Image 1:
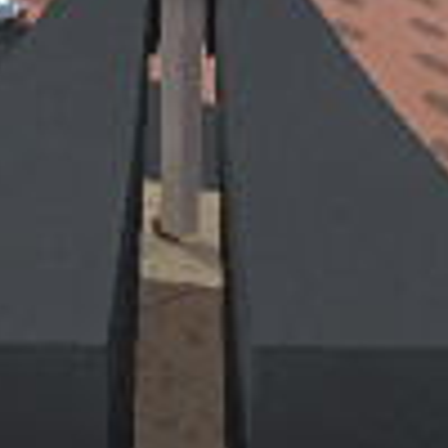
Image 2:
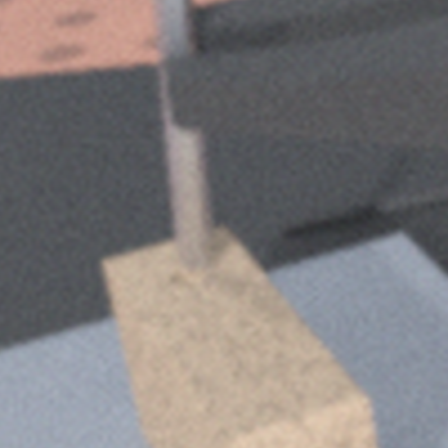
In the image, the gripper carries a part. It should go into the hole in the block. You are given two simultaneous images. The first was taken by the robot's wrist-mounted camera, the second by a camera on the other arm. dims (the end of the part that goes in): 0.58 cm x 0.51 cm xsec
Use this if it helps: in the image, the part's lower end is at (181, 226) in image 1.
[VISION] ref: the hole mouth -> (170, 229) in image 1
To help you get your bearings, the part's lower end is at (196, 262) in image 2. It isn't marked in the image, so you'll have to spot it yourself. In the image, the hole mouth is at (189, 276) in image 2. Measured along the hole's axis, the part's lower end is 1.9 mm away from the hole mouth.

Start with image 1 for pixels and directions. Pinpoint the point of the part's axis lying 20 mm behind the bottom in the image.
(182, 103)
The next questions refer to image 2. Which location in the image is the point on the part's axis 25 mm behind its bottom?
(186, 152)
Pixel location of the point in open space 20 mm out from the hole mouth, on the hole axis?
(167, 169)
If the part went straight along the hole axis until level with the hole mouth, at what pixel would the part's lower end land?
(198, 272)
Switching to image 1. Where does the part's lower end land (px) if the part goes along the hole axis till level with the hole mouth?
(176, 238)
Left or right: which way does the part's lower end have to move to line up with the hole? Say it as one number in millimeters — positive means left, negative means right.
1.1
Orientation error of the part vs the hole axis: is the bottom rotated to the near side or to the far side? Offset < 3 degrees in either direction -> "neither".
far side
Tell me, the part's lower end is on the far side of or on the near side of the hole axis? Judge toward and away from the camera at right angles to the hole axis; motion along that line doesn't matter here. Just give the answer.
near side
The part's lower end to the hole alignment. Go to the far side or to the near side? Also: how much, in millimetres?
1.3 mm to the far side
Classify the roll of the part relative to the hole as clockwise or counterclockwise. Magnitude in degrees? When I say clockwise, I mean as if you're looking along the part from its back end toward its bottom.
Hard to tell from this view: probably between 32.0 degrees clockwise and 1.0 degrees clockwise. I'd look again from closer, or from another side.
